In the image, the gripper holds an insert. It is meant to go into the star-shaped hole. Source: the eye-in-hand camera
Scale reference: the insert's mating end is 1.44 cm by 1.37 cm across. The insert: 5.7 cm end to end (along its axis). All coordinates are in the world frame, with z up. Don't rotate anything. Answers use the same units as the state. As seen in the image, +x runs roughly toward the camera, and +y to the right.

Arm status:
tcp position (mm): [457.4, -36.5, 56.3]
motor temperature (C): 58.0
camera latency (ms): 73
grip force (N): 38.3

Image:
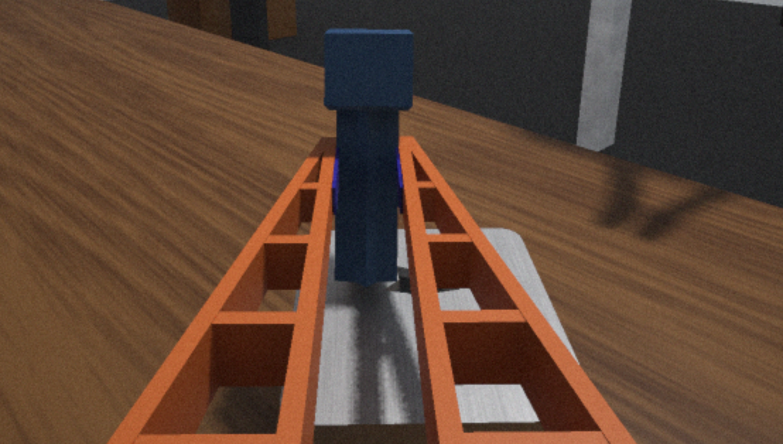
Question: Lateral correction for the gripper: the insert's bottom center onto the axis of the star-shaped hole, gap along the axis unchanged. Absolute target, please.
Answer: [456.0, -23.6, 56.3]
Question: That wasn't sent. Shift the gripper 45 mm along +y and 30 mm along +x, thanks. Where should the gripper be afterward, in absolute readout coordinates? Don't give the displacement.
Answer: [487.4, 8.5, 56.3]
